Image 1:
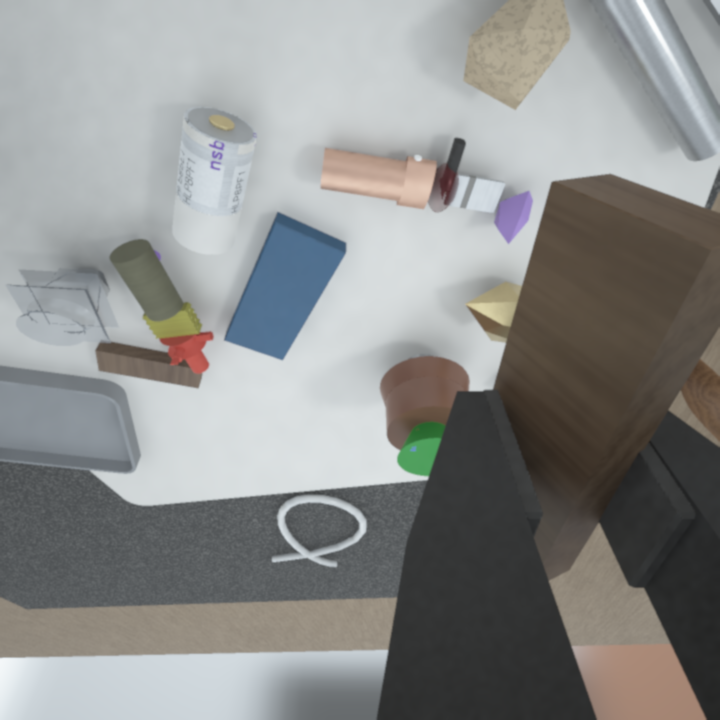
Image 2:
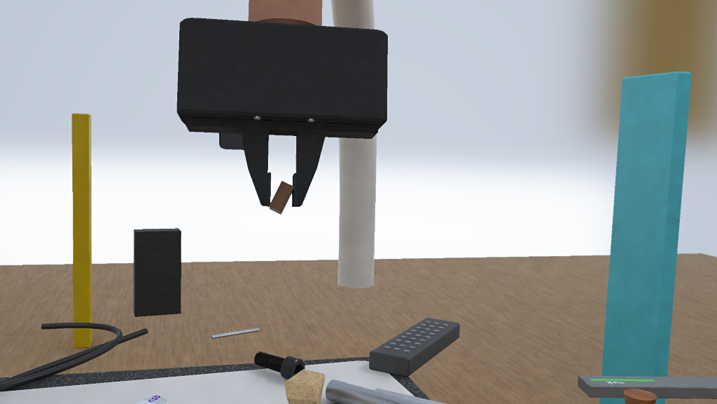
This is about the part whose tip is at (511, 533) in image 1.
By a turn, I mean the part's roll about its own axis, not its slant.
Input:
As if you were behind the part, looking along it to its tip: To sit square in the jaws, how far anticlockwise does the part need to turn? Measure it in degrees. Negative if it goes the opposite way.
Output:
-25

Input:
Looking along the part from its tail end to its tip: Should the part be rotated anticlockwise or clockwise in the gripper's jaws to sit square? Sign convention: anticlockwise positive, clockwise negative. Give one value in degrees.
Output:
-25

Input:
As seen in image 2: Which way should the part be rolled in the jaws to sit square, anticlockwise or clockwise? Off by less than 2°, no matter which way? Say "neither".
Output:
Anticlockwise

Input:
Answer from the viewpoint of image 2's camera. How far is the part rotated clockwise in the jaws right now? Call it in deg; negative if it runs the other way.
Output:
25
